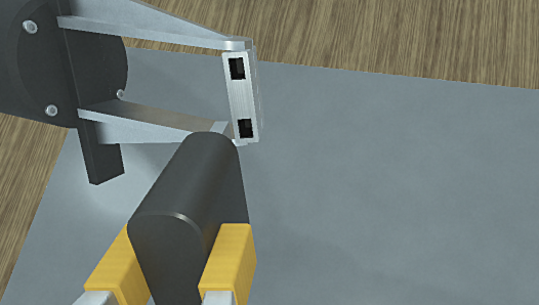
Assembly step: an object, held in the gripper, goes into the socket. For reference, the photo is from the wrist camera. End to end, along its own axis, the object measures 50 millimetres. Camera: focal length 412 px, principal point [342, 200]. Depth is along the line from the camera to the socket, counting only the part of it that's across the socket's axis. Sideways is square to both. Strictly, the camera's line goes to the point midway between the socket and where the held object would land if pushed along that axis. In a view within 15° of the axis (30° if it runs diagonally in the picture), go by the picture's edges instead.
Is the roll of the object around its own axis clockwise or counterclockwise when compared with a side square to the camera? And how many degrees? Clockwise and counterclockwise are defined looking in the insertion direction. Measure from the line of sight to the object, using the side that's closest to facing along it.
Counterclockwise, 28°

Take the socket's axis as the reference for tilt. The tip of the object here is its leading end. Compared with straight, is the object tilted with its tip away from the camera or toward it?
It's tilted with its tip toward the camera.

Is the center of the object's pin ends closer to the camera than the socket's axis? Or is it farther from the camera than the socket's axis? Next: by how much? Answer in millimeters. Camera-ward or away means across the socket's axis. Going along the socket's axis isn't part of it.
Farther, 11.7 mm

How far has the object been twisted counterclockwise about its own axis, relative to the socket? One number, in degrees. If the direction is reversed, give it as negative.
-2

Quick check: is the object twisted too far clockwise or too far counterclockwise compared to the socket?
clockwise

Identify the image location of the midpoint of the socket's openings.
[241, 99]

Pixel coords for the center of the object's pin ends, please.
[229, 161]

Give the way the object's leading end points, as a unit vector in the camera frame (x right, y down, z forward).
[0.00, -0.58, 0.81]

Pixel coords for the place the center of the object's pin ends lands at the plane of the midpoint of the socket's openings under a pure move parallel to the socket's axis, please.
[242, 134]

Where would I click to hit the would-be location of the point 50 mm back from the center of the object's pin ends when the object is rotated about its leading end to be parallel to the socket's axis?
[192, 242]

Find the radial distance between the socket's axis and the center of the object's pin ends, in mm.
13.4 mm
